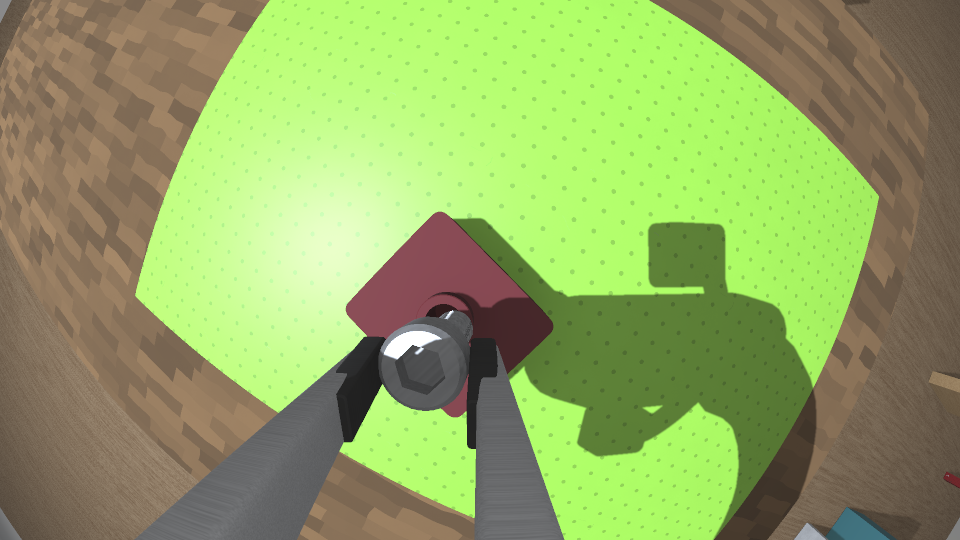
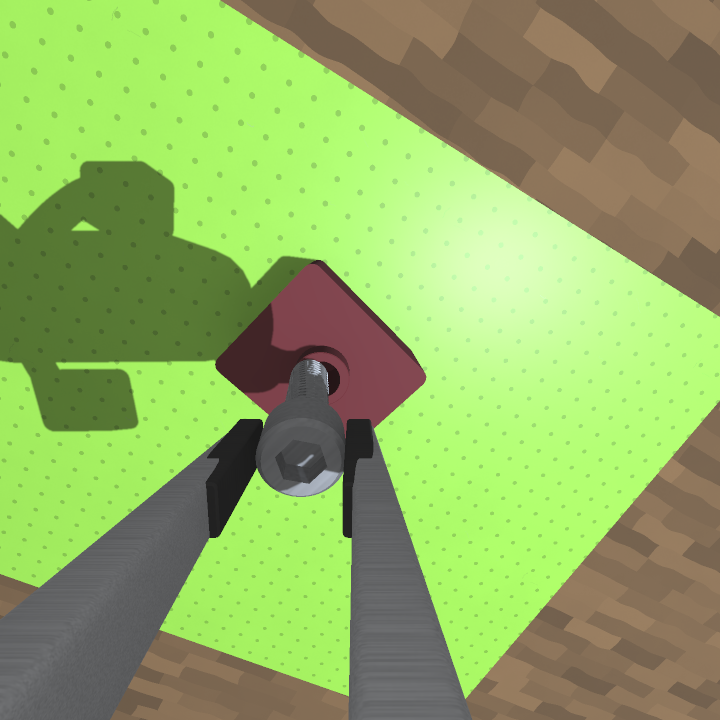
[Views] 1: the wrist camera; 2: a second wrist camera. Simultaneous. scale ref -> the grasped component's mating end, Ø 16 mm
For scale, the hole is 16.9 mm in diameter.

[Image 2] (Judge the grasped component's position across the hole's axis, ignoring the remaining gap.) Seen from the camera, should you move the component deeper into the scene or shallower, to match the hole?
Deeper
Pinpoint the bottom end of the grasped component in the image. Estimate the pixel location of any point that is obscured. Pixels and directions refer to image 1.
(454, 328)
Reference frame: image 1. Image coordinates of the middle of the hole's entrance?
(443, 323)
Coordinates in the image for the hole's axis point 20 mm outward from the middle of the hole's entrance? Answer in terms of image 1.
(437, 333)
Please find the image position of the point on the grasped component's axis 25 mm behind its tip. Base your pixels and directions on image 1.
(445, 340)
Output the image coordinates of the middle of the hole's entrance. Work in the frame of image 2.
(320, 379)
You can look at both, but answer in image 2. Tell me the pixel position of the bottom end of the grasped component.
(309, 376)
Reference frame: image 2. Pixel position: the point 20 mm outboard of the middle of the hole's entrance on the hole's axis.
(317, 397)
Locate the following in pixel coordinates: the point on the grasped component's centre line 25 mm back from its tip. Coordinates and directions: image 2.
(307, 400)
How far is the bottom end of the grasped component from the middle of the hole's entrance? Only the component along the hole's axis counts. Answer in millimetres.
0.6 mm
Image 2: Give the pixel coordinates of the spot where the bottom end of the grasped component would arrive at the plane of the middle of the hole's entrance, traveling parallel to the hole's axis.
(309, 375)
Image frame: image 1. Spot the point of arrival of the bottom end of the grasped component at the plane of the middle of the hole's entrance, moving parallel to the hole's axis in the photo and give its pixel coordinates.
(455, 327)
